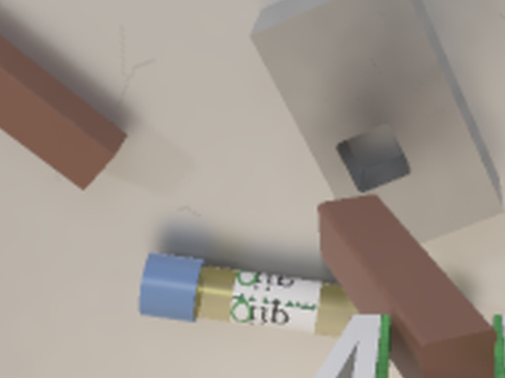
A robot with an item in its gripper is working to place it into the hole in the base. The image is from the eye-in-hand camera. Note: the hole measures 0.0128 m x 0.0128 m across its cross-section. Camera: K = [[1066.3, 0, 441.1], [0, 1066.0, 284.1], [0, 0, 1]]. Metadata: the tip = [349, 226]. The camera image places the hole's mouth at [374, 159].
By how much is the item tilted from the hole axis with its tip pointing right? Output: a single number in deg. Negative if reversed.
-20

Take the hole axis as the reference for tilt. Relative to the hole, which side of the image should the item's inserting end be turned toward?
Right

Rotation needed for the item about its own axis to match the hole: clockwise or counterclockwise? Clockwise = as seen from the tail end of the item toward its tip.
counterclockwise

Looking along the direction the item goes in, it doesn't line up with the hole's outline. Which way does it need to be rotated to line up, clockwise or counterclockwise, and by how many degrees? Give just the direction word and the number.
counterclockwise 23
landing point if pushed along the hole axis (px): [355, 179]

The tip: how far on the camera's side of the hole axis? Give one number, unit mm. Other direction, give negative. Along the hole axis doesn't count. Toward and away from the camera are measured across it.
-5.3

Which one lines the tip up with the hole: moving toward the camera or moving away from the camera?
toward
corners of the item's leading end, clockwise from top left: [317, 202], [378, 192], [380, 249], [321, 260]

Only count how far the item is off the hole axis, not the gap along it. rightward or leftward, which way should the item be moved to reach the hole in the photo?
rightward

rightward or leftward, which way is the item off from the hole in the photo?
leftward

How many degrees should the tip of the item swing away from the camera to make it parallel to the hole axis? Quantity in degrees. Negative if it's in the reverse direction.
-5
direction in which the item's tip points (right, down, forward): [-0.37, -0.44, 0.82]

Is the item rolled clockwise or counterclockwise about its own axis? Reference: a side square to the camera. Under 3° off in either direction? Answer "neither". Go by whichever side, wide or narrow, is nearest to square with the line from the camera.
clockwise

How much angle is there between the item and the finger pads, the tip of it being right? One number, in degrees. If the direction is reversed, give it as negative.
-22
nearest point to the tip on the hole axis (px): [370, 204]
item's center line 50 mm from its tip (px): [443, 348]
